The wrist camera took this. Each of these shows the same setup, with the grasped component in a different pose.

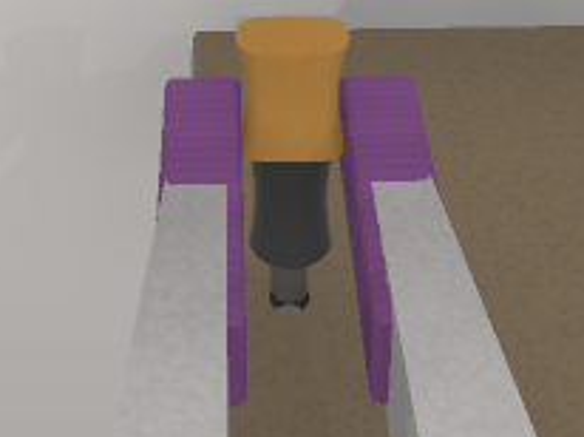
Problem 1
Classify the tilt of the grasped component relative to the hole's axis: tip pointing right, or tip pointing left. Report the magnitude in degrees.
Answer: 0 degrees
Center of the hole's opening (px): (289, 297)
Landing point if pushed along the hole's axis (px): (289, 297)
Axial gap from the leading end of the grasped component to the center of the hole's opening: 1.3 mm

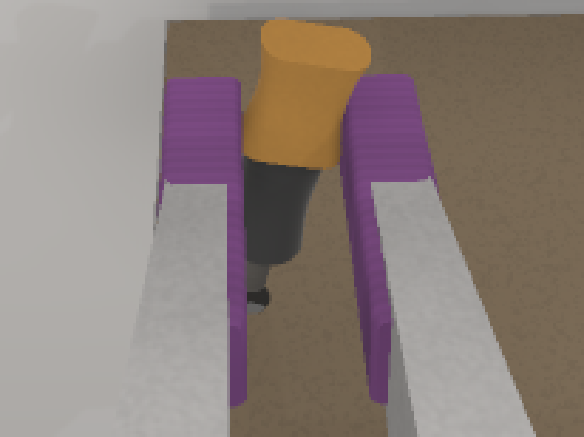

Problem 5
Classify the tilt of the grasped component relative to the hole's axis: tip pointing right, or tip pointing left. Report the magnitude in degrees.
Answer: Left, 12 degrees
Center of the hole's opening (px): (250, 297)
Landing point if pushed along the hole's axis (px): (248, 307)
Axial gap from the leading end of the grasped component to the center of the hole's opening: 4.6 mm

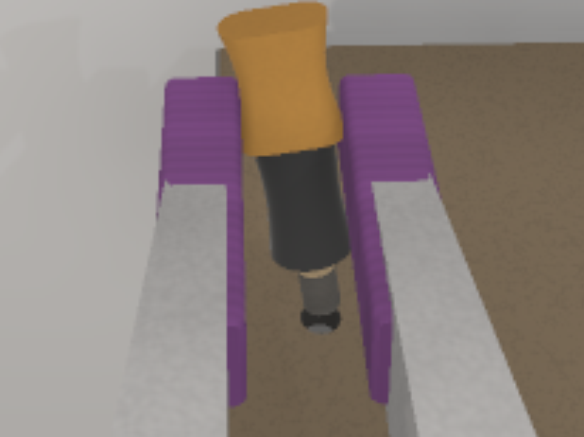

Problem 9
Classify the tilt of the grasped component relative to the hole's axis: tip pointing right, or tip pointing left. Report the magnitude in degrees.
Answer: Right, 10 degrees
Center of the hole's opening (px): (320, 317)
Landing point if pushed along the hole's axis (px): (321, 339)
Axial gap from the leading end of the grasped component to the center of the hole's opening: 5.2 mm

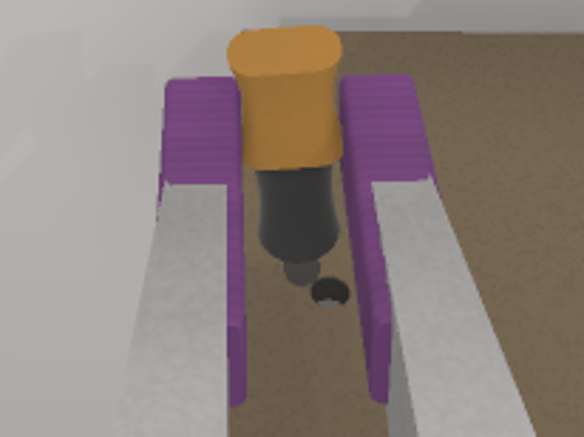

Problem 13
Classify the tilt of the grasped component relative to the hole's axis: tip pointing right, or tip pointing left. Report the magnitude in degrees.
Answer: Right, 4 degrees
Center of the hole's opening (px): (330, 292)
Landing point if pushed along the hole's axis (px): (301, 290)
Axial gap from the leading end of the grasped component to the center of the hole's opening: 2.8 mm
